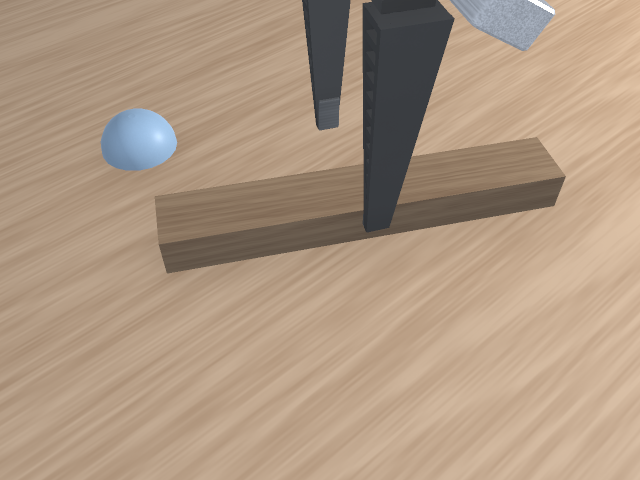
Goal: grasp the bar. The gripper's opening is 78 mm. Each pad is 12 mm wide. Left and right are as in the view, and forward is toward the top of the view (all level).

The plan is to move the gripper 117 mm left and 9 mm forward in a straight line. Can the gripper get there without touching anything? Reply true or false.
false
